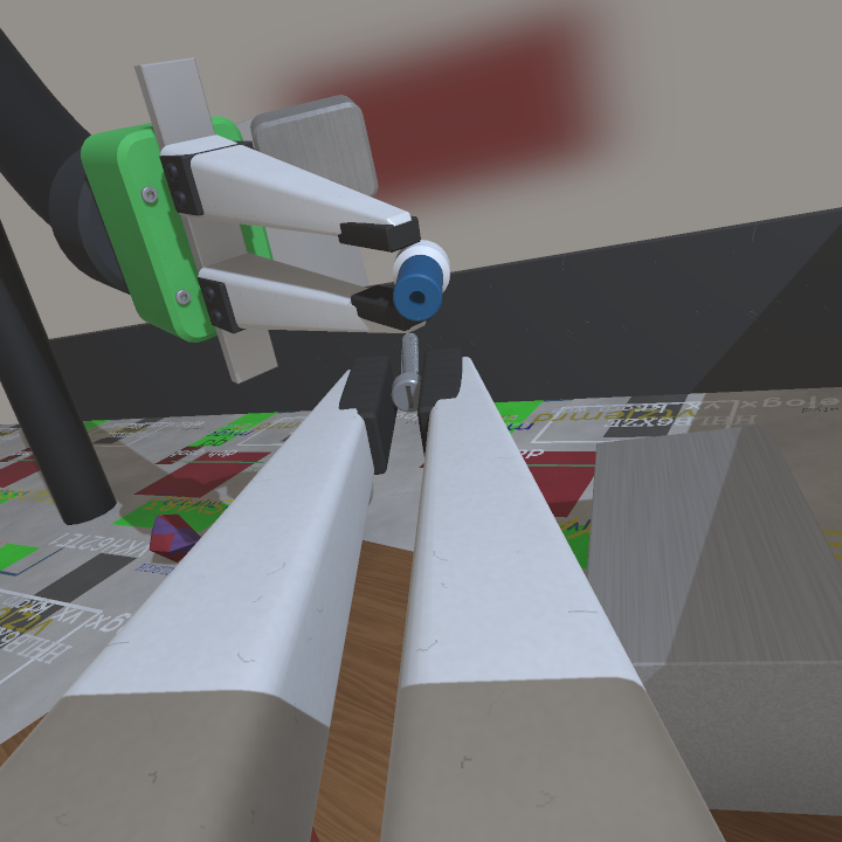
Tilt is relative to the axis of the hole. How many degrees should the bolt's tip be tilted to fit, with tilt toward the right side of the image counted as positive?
3°

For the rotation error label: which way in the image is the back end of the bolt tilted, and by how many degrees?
Right, 3°
